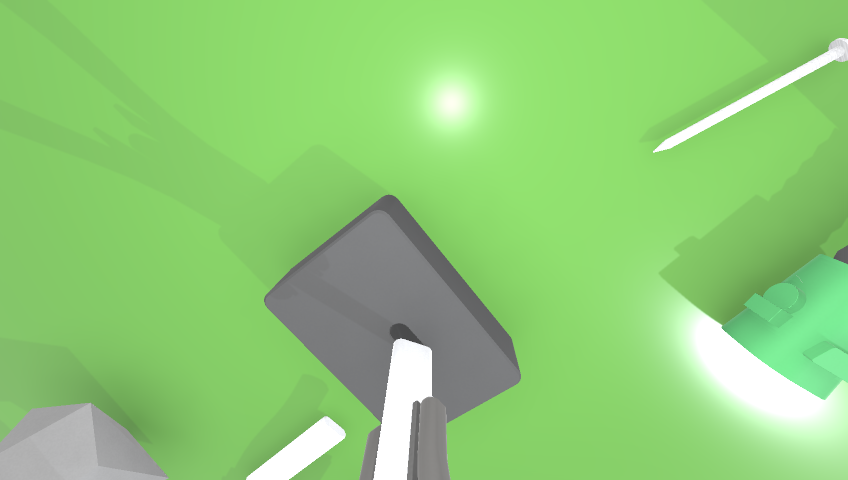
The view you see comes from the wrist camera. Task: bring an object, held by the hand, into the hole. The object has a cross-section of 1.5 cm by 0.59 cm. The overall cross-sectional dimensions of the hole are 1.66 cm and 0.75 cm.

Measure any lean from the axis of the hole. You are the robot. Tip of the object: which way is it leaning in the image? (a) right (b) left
b
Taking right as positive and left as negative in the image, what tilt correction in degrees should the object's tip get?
3°
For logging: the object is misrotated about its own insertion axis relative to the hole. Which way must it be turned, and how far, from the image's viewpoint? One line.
clockwise 31 degrees
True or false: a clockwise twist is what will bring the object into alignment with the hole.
True
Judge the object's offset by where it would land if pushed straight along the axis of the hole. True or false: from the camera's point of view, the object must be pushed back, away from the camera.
False
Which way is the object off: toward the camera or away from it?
Away from the camera, 2.0 mm.
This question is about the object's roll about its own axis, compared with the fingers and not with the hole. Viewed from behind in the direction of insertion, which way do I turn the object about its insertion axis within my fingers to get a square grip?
Clockwise
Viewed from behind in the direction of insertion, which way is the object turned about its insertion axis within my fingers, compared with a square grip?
Anticlockwise
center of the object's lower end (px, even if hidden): (412, 347)
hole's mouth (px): (407, 341)
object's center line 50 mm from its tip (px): (404, 467)
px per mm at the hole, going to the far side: 2.3
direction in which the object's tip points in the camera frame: [0.02, -0.36, 0.93]
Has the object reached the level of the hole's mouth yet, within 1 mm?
yes
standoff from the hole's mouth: 0.5 mm
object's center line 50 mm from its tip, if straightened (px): (394, 463)
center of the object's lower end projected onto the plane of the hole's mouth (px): (412, 346)
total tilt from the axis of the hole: 3°
